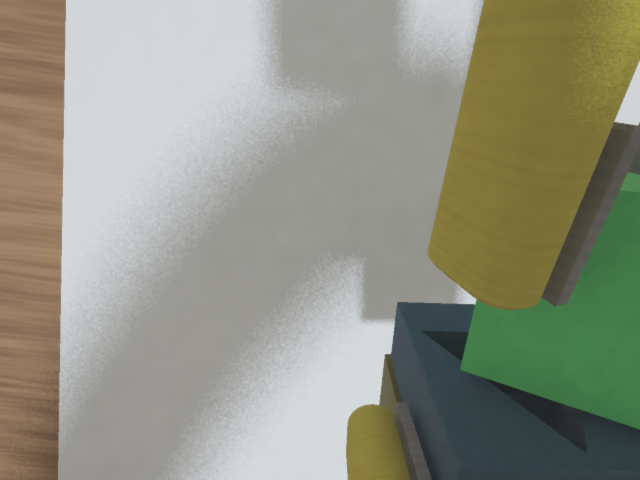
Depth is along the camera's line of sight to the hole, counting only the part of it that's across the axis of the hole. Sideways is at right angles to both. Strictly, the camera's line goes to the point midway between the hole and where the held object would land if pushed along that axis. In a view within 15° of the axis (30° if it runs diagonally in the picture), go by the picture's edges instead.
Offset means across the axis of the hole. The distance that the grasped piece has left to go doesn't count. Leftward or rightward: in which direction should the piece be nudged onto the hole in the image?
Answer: Leftward

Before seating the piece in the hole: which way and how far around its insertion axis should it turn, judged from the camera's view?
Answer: clockwise 34°

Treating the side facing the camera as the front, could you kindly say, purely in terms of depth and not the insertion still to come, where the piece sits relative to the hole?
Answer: In front of it
